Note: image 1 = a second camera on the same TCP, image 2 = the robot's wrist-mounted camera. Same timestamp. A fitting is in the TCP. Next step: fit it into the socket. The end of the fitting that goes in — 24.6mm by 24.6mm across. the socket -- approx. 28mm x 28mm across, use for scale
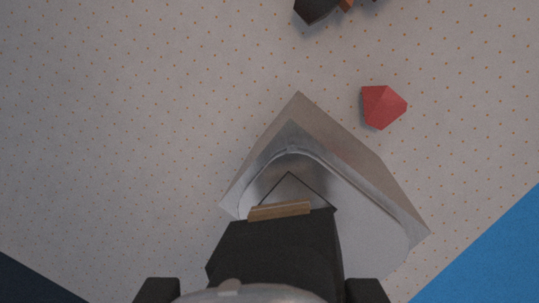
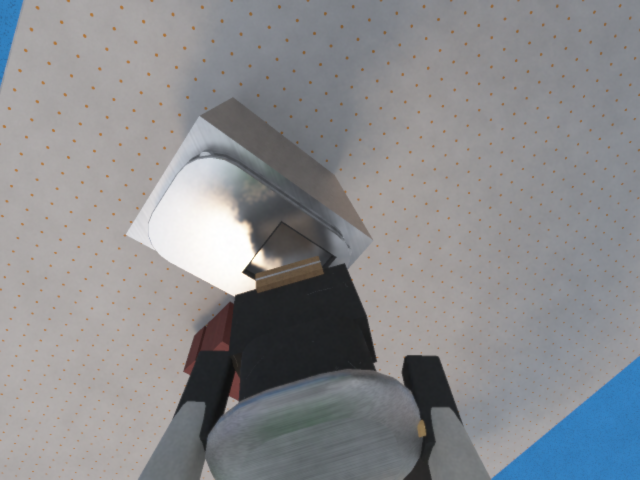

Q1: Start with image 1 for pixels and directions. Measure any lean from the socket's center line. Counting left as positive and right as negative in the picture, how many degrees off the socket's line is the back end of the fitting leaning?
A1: 2°
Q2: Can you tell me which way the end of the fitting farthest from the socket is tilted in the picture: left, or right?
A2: Left
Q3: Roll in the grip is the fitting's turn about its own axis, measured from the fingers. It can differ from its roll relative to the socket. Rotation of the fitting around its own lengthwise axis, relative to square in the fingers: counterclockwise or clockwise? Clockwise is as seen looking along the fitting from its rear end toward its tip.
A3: counterclockwise
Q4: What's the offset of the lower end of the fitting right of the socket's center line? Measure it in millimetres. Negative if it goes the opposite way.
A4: -1.9
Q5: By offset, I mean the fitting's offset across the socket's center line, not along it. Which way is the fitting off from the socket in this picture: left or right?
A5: left
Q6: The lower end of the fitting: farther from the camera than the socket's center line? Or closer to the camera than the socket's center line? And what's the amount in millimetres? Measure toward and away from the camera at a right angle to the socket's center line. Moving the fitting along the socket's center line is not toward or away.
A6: closer, 1.4 mm
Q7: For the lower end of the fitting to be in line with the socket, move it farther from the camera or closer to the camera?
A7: farther
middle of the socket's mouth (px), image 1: [292, 211]
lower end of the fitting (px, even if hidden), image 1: [286, 226]
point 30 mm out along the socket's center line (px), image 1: [288, 249]
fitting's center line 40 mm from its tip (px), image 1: [273, 294]
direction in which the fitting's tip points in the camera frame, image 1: [0.16, -0.29, 0.94]
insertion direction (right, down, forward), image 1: [0.13, -0.31, 0.94]
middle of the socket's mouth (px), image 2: [289, 264]
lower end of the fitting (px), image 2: [295, 288]
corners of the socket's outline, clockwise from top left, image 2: [281, 223], [333, 257], [295, 301], [244, 272]
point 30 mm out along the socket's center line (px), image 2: [292, 306]
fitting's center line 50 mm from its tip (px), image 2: [312, 395]
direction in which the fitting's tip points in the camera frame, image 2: [-0.15, -0.45, 0.88]
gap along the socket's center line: 16.2 mm
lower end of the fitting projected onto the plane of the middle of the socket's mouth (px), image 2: [293, 267]
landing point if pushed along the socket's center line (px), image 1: [289, 208]
